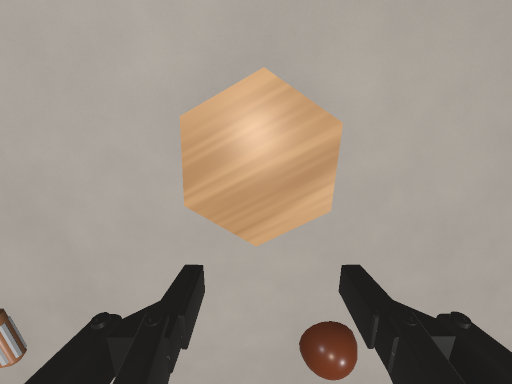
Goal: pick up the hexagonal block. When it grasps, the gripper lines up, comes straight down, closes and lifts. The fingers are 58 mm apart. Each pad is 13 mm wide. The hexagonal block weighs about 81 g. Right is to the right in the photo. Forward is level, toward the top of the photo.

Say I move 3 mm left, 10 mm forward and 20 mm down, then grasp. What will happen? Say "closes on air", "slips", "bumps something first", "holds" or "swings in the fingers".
slips

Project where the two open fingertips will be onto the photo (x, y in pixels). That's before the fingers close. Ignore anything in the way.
(205, 236) and (321, 236)

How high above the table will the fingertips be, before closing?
30 mm

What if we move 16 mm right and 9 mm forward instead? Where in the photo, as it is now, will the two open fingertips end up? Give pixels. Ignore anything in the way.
(240, 260) and (378, 260)

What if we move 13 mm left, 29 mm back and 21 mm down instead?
(191, 299) and (296, 298)

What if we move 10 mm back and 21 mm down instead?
(214, 268) and (323, 268)

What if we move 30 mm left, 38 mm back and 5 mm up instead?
(141, 357) and (269, 356)

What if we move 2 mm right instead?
(209, 278) and (344, 277)

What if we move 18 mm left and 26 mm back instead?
(169, 326) and (295, 325)

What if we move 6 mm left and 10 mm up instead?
(182, 295) and (333, 294)

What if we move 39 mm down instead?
(218, 236) and (315, 235)
